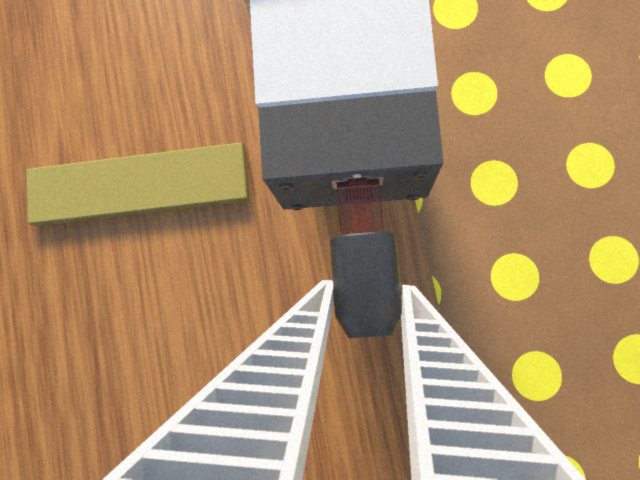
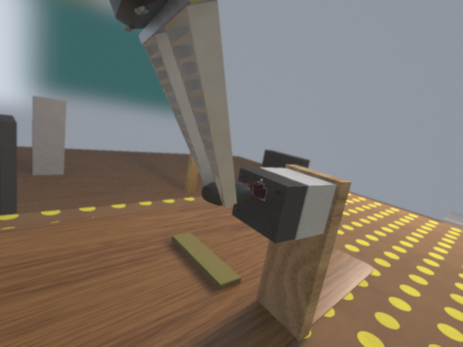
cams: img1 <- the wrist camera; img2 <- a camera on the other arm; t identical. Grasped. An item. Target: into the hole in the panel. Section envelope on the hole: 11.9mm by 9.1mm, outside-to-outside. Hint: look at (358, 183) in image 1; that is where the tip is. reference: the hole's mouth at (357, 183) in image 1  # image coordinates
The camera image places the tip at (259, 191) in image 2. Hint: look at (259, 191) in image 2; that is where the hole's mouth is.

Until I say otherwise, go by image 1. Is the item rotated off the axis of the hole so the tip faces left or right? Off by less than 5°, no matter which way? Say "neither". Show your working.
Tip at (358, 183)
30 mm back along its center line: (366, 290)
If it were straight, that would be at (366, 290)
The difference has a component of 0.1 px left
At about 3.67 px/mm, that's 0.1 / 3.67 = 0.0 mm
Its rear end leans asin(0.0 / 30) = 0° that way
So: neither
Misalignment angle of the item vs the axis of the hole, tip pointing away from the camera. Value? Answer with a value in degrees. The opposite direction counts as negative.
0
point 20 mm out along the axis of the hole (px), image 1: (363, 253)
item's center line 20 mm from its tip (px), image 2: (236, 192)
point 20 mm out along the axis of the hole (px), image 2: (236, 192)
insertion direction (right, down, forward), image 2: [0.79, 0.01, 0.61]
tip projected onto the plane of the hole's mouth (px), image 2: (259, 191)
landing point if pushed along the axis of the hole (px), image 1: (358, 183)
